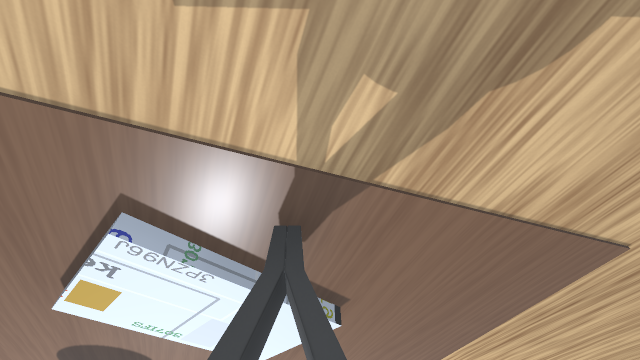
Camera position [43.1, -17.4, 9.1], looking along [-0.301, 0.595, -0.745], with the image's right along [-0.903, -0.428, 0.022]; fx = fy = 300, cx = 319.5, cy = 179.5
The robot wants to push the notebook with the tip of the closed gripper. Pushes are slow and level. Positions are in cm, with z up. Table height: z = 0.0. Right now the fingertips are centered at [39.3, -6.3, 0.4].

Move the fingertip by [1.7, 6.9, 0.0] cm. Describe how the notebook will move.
It slides along with almost no turn.
